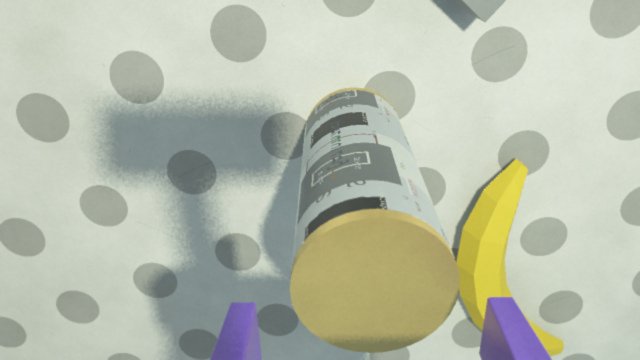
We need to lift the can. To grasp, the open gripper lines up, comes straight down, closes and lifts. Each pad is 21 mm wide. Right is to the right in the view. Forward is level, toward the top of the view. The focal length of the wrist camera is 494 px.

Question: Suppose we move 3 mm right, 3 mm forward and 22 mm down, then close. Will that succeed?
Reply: Yes.
